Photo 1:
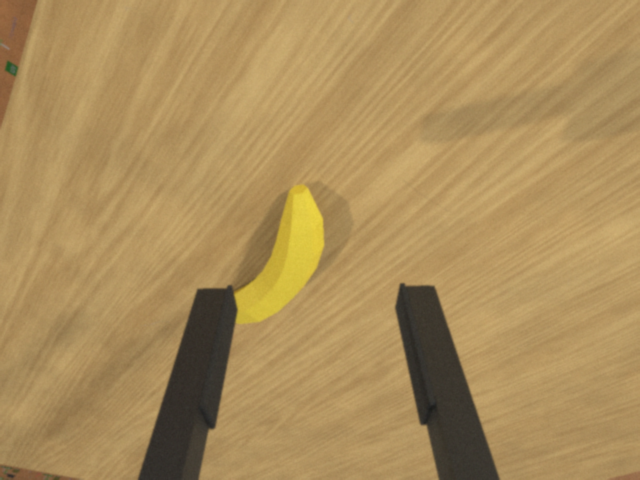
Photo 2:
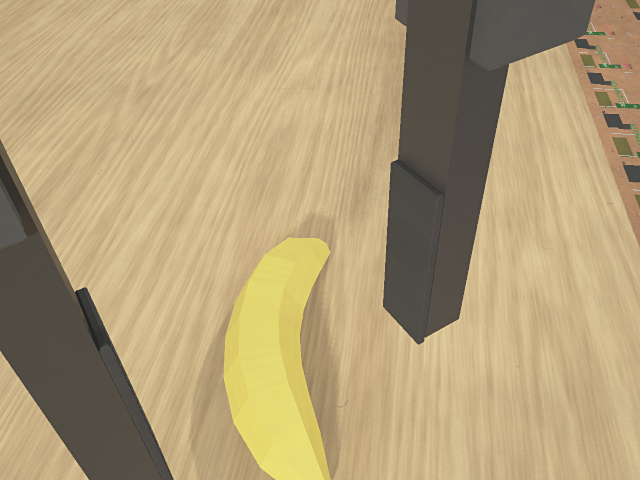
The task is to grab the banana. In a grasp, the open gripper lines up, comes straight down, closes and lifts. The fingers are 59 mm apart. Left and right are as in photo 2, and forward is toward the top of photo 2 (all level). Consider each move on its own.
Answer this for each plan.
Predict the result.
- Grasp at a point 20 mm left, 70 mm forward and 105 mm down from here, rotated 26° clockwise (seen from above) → A finger hits the table on the way in.
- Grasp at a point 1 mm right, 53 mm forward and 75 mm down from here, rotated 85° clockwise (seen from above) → A finger hits the banana on the way in.
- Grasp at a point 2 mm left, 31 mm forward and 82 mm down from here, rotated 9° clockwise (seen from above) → It's held firmly, and lifts cleanly.
